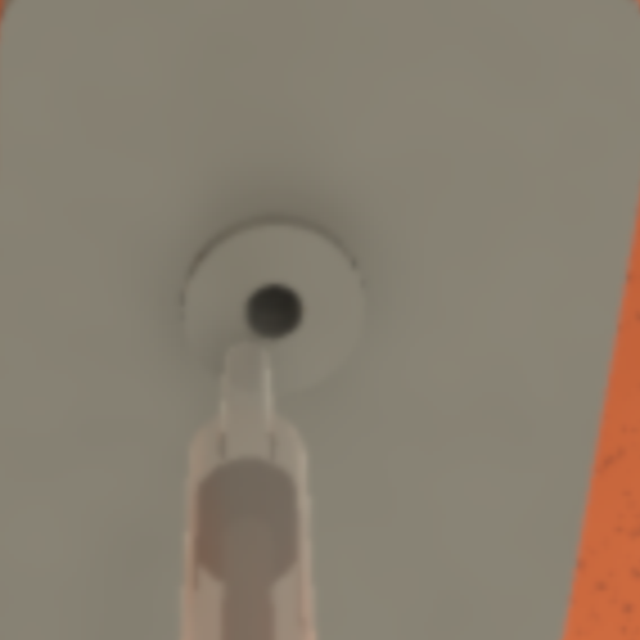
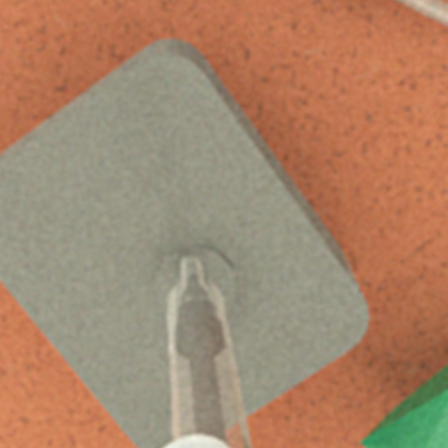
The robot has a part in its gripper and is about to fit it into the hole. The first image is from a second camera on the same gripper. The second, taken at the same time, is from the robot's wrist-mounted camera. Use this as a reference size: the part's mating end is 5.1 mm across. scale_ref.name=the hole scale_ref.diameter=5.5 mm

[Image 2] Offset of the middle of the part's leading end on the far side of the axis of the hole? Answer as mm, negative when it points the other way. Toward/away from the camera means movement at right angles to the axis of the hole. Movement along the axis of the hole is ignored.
-5.1
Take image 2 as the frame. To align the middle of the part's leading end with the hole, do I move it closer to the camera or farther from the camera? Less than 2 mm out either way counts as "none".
Farther
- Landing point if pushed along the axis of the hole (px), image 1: (246, 357)
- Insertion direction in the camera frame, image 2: [0.00, -0.27, 0.96]
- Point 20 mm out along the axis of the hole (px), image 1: (284, 403)
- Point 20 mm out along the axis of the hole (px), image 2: (194, 322)
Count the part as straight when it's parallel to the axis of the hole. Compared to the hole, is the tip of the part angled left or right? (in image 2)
Left.
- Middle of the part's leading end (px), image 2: (190, 264)
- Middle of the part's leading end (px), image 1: (246, 361)
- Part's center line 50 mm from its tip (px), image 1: (247, 605)
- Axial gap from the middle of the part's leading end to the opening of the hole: 0.9 mm
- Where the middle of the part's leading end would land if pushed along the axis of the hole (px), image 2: (190, 263)
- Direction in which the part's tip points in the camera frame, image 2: [-0.05, -0.27, 0.96]
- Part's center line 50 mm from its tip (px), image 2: (202, 366)
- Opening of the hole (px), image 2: (195, 287)
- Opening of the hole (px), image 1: (273, 311)
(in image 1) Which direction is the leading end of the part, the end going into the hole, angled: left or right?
right
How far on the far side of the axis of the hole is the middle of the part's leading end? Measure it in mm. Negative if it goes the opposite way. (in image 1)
4.3
